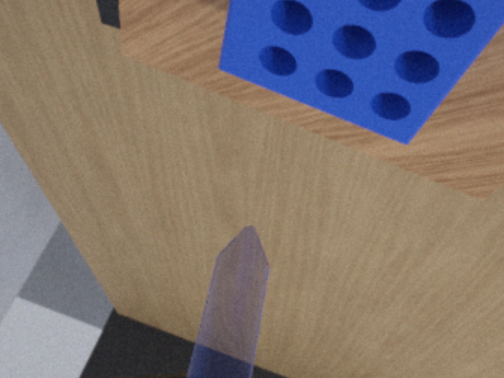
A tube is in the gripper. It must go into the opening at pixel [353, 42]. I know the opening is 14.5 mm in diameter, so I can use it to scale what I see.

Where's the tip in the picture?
[250, 229]

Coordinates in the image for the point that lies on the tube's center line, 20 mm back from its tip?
[237, 288]

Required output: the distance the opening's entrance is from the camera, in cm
19.5 cm

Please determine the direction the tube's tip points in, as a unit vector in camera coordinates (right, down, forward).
[0.17, -0.71, 0.68]

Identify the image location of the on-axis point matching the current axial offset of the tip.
[280, 235]

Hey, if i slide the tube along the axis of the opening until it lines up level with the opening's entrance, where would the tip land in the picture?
[326, 41]

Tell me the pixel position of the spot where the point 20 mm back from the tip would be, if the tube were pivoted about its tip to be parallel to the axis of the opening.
[223, 294]

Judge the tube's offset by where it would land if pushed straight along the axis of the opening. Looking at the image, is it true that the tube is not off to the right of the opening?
Yes

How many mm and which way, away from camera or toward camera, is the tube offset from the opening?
3.7 mm away from the camera.

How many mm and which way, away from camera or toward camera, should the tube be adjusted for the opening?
3.7 mm toward the camera.

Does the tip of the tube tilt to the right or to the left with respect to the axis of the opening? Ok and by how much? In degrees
8° left

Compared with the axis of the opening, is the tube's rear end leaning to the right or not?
Yes

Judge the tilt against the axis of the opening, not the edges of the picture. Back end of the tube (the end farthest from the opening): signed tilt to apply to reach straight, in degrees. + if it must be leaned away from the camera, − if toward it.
18°

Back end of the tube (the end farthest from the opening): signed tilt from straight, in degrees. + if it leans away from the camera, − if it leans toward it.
-18°
